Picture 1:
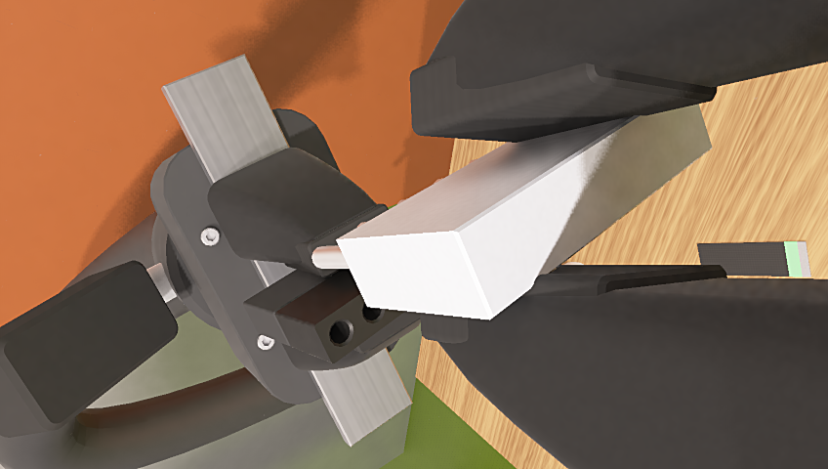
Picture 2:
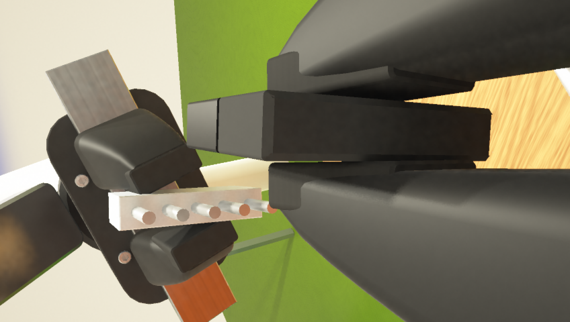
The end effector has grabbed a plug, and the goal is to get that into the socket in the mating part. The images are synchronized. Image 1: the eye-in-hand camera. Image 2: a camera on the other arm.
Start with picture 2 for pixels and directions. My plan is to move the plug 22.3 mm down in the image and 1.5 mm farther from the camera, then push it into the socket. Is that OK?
No. That move goes the wrong way. Tilt the plug's back end 5.2 degrees up in the image, pivoting on its leading end. Shift the plug 22.3 mm up in the image and 1.5 mm farther from the camera. Then slide it straight in.
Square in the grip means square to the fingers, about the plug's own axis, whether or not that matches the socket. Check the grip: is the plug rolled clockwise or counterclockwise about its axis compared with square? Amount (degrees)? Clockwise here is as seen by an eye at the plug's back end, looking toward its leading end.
Counterclockwise, 25.1 degrees
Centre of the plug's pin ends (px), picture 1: (404, 209)
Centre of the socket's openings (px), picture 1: (403, 288)
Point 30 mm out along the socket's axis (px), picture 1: (512, 308)
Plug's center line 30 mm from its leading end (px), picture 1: (544, 190)
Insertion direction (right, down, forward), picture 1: [-0.60, -0.04, 0.80]
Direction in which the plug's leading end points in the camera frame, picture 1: [-0.56, 0.04, 0.83]
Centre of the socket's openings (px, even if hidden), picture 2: (282, 129)
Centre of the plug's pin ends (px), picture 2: (214, 212)
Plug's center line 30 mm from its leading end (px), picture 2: (183, 204)
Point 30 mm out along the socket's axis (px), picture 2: (231, 128)
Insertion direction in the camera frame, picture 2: [0.46, 0.07, -0.88]
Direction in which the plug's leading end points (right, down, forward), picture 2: [0.47, -0.02, -0.88]
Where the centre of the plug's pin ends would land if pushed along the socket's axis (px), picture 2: (249, 231)
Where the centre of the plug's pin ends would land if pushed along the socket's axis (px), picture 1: (334, 208)
